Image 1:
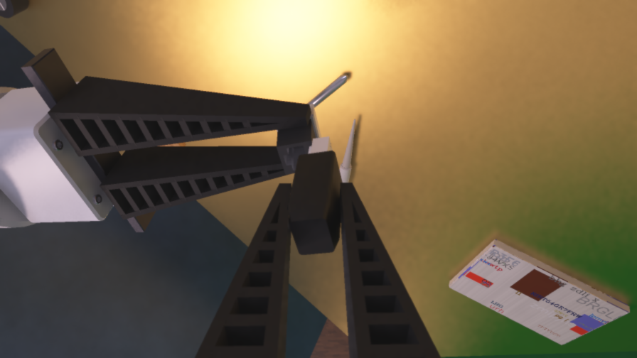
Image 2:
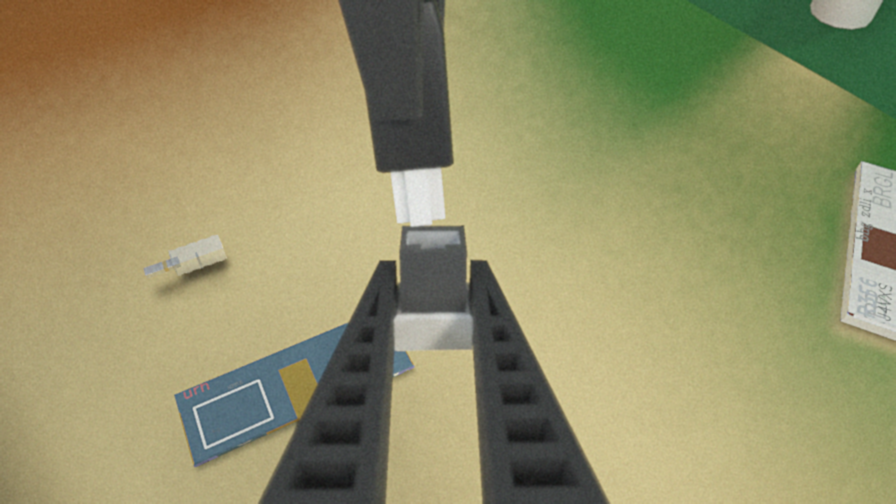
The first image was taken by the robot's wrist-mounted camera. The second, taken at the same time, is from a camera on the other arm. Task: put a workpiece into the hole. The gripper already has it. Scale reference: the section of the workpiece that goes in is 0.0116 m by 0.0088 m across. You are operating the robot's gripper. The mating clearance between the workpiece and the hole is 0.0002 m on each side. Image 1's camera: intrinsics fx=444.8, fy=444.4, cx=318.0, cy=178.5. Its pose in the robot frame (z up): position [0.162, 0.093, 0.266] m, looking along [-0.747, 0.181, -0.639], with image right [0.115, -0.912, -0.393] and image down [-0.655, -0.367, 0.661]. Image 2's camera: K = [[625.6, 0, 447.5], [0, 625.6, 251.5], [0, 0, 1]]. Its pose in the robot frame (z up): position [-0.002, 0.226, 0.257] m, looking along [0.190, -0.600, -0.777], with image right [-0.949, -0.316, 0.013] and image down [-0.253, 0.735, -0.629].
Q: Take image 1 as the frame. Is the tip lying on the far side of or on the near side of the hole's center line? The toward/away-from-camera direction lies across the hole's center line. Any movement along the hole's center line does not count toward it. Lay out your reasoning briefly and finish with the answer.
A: Image 1: tip at [324, 149], hole at [298, 158]
Image 2: tip at [421, 215], hole at [433, 237]
Let g be the gap along the axis, d the offset away from image 1's camera, and s the offset to the right in image 1
s ≈ 10.7 mm
In image 1 it looks -3.8 mm out along the axis: 0.62 g + 0.78 d - 0.04 s = -3.8
In image 2 it looks 5.6 mm out along the axis: 0.91 g - 0.08 d + 0.41 s = 5.6
Solving: g = 0.9 mm, d = -5.0 mm
Answer: near side
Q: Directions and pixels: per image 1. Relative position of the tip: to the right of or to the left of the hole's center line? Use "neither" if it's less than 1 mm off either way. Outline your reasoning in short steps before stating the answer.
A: Tip at [324, 149], hole at [298, 158]
Gap along the axis ≈ 0.9 mm
Pushed straight in, it lands at [324, 147]
Its miss has a component of 26.2 px right
Scale that way ≈ 2.44 px/mm
Offset = 26.2 / 2.44 = 10.7 mm
Answer: right
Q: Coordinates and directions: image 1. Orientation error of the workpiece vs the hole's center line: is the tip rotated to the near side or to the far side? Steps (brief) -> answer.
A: Tip at [324, 149]
50 mm back along its center line: [312, 236]
If it were straight, that would be at [329, 243]
The difference has a component of 6.6 px to the near side
At about 2.09 px/mm, that's 6.6 / 2.09 = 3.2 mm
Its back end leans asin(3.2 / 50) = 4° that way, so its tip points to the far side
Answer: far side
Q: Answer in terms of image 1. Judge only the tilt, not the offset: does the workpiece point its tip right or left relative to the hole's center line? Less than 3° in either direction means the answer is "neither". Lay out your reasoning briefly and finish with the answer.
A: Tip at [324, 149]
50 mm back along its center line: [312, 236]
If it were straight, that would be at [329, 243]
The difference has a component of 17.7 px left
At about 3.15 px/mm, that's 17.7 / 3.15 = 5.6 mm
Its back end leans asin(5.6 / 50) = 6° that way, so its tip points right
Answer: right
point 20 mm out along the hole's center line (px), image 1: [297, 190]
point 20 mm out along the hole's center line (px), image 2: [432, 154]
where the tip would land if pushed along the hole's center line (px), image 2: [421, 218]
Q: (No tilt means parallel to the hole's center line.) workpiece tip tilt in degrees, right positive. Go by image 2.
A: 5
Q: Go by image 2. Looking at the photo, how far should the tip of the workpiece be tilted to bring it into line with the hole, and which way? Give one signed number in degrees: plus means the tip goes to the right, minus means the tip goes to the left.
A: -5°
